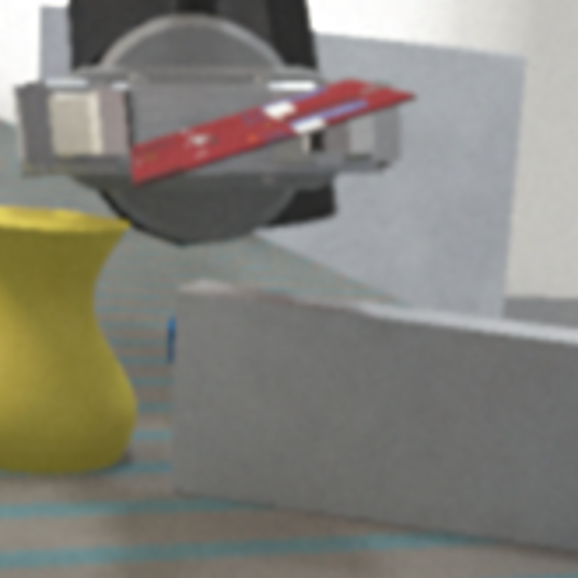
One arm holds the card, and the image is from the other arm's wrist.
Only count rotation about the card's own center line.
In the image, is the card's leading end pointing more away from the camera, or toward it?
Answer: Toward
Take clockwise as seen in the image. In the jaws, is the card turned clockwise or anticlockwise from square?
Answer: Anticlockwise
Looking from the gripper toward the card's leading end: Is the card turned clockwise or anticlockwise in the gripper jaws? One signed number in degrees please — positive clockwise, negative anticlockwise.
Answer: 17
